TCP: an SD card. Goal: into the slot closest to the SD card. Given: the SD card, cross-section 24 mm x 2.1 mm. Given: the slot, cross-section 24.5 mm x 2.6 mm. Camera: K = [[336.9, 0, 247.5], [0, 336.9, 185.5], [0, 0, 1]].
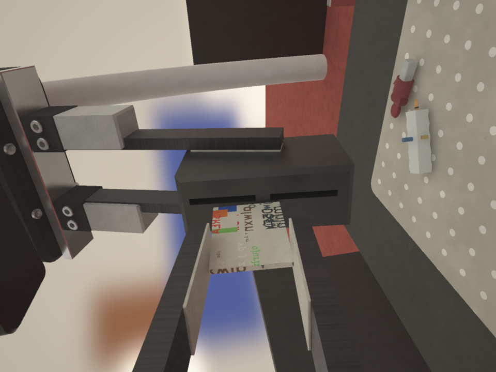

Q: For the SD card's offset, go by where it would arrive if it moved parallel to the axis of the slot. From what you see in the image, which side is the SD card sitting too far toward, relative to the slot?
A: The right

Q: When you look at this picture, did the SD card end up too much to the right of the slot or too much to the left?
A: right

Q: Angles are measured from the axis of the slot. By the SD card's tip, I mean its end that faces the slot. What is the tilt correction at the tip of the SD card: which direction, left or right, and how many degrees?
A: Right, 4°

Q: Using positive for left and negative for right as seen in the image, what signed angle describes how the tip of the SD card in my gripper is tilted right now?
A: 4°

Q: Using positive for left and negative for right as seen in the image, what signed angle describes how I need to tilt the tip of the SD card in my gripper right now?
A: -4°

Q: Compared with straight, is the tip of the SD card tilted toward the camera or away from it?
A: The tip is tilted 2° toward the camera.

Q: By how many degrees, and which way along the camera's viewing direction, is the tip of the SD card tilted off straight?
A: 2° toward the camera

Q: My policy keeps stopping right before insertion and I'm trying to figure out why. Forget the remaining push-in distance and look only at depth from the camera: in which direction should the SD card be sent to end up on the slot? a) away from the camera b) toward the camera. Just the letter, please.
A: b

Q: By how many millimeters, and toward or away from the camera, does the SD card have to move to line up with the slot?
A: 0.9 mm toward the camera.
